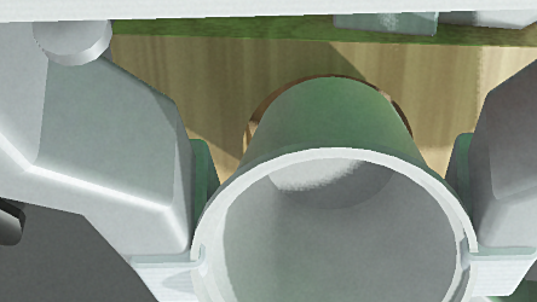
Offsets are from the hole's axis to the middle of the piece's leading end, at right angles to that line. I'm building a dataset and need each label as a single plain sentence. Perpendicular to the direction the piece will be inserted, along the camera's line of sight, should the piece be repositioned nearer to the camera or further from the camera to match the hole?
It should be repositioned further from the camera.
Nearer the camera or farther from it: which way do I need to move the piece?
Farther from it.
